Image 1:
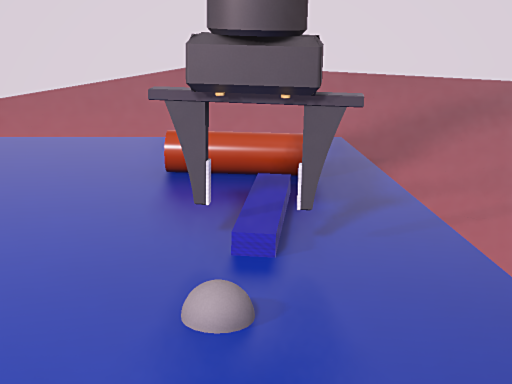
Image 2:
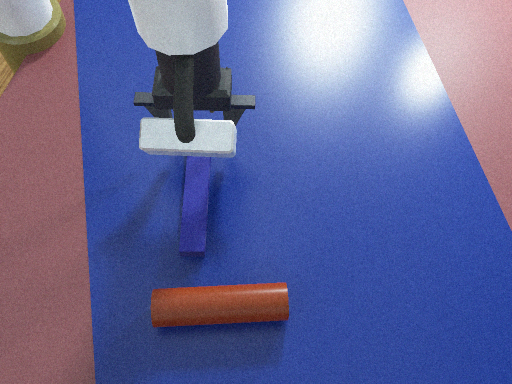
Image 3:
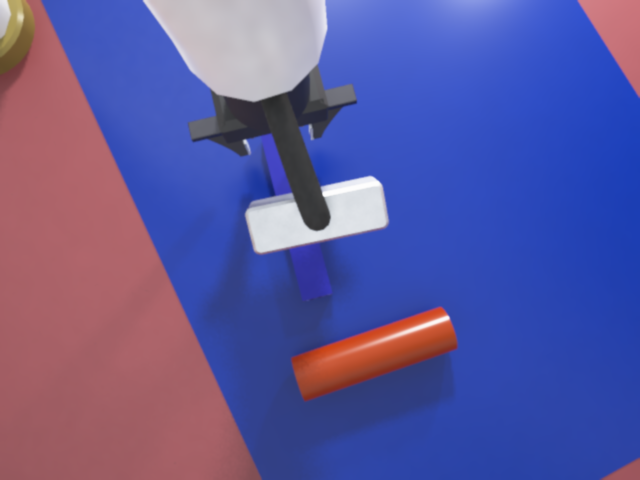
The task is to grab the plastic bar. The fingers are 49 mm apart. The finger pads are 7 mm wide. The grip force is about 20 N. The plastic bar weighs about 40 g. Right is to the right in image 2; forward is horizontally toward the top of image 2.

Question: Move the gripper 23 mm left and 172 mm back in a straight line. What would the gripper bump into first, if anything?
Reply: The rod
